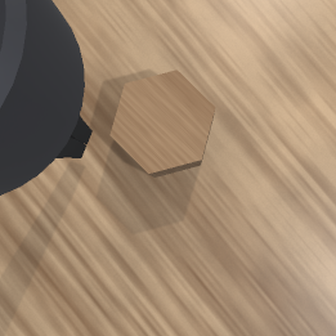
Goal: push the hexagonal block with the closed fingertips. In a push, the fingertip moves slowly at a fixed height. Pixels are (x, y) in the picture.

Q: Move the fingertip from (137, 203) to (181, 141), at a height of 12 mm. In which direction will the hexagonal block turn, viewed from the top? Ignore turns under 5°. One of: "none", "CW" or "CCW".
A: CCW
